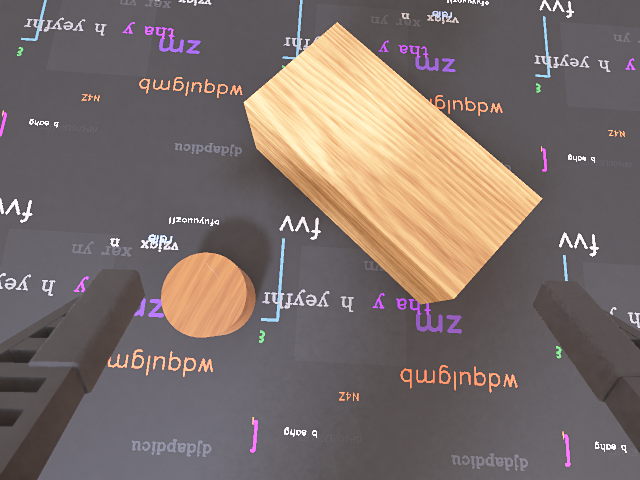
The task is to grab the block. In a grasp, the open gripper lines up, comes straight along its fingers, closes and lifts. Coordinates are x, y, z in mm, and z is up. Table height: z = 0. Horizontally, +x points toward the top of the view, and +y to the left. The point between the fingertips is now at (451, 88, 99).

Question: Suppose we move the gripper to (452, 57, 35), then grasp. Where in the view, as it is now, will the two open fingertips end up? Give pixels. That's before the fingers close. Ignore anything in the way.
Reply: (276, 294) and (519, 300)

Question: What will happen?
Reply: A finger catches its edge, and pushes it aside.
